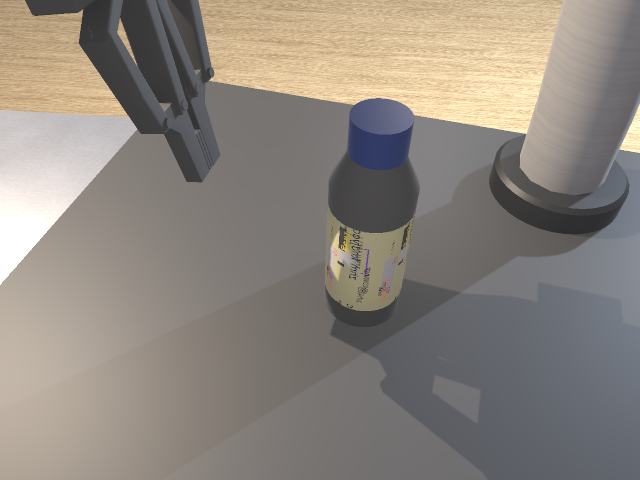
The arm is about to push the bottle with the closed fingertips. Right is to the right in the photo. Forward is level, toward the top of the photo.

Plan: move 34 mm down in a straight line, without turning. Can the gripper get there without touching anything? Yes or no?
Yes
